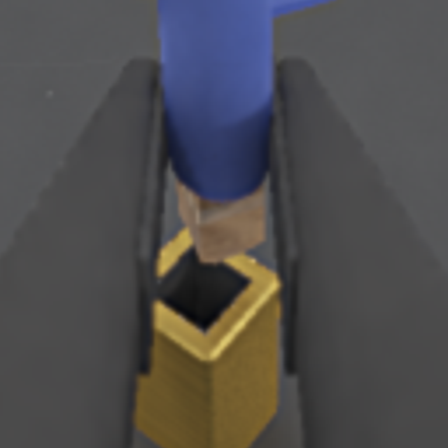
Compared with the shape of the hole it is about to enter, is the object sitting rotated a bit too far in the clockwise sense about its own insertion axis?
Yes

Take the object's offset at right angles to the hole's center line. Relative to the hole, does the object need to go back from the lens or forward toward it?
Forward toward the lens, 2.5 mm.

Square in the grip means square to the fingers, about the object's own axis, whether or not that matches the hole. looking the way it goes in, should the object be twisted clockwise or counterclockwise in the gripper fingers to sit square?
clockwise

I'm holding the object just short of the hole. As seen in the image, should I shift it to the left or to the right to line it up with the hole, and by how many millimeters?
To the left, 2.3 mm
